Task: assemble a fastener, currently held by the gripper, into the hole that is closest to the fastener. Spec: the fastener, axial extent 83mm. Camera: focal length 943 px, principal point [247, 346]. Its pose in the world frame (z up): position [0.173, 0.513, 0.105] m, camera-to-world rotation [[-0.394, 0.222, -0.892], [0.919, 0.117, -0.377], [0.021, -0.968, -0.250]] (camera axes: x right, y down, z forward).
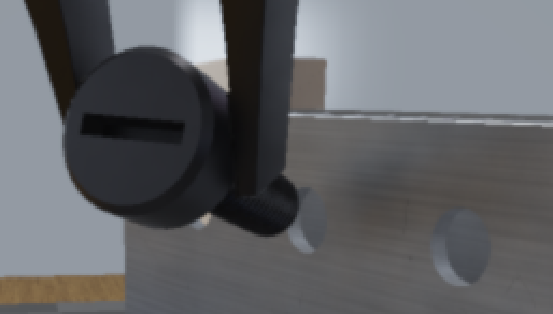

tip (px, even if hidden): [270, 205]
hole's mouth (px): [306, 220]
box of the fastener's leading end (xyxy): [242, 175, 298, 235]
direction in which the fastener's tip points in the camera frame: [0.39, 0.06, 0.92]
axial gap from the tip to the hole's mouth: 14.0 mm
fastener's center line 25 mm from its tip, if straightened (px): [199, 209]
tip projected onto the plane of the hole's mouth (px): [306, 203]
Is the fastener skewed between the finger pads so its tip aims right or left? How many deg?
0°
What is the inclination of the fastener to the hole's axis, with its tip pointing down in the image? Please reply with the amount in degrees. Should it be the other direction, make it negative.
+12
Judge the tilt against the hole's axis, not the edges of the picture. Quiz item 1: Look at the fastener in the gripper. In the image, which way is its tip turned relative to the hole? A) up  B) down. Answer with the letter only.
B
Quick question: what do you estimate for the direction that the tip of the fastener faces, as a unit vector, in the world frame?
[-0.96, 0.02, -0.28]
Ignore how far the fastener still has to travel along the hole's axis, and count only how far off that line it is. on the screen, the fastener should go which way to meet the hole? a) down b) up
a
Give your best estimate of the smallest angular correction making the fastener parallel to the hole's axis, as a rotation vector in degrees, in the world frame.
[9, 15, -30]
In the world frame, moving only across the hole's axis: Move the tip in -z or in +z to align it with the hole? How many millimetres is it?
5.0 mm -z
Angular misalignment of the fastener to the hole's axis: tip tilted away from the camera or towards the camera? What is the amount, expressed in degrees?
32° away
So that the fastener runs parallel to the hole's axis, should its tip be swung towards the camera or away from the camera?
towards
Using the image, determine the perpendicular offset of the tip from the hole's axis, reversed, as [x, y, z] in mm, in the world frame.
[0.0, 0.0, -5.0]
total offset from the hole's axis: 5.0 mm
